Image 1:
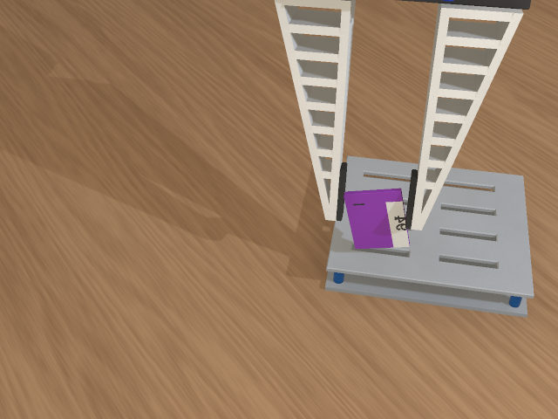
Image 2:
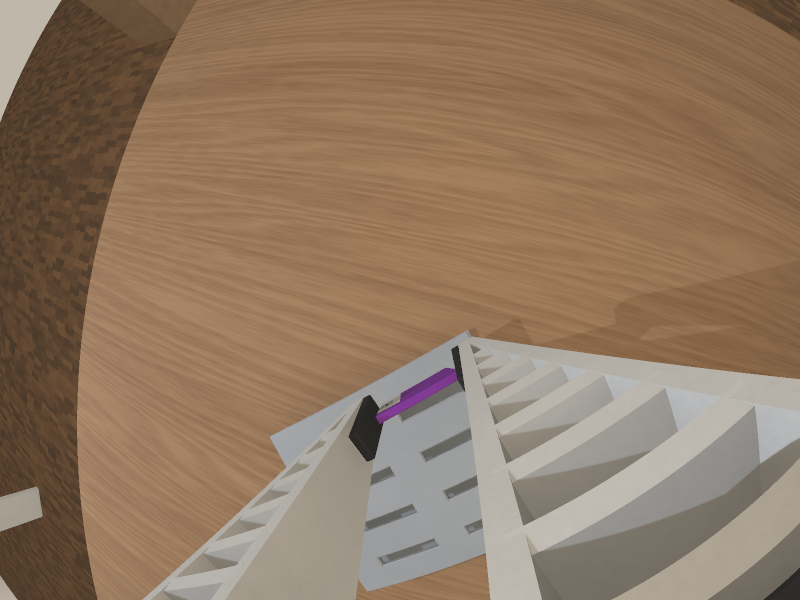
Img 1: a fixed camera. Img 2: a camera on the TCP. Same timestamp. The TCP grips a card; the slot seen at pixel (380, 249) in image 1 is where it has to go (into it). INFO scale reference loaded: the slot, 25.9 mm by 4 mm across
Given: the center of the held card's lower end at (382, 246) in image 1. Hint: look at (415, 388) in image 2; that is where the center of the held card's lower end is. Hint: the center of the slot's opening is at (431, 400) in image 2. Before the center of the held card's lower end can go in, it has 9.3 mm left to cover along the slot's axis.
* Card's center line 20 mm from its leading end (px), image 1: (376, 212)
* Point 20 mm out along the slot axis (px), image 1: (384, 217)
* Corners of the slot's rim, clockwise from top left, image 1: (352, 243), (409, 250), (408, 256), (351, 249)
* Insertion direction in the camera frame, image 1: [-0.01, 0.74, 0.67]
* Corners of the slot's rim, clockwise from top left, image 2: (397, 411), (460, 378), (466, 388), (402, 421)
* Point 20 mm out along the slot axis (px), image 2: (422, 413)
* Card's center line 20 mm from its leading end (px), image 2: (417, 393)
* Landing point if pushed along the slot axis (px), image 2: (420, 383)
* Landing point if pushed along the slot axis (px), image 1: (380, 261)

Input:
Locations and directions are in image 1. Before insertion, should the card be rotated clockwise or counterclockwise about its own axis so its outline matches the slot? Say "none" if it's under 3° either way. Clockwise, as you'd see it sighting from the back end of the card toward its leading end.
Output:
none

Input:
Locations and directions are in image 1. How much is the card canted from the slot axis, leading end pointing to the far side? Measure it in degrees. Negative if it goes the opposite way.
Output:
0

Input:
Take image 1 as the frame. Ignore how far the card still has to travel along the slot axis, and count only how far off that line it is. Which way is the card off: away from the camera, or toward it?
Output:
toward

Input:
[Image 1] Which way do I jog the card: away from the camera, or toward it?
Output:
away

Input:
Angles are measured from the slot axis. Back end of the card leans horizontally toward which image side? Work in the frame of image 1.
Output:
Left
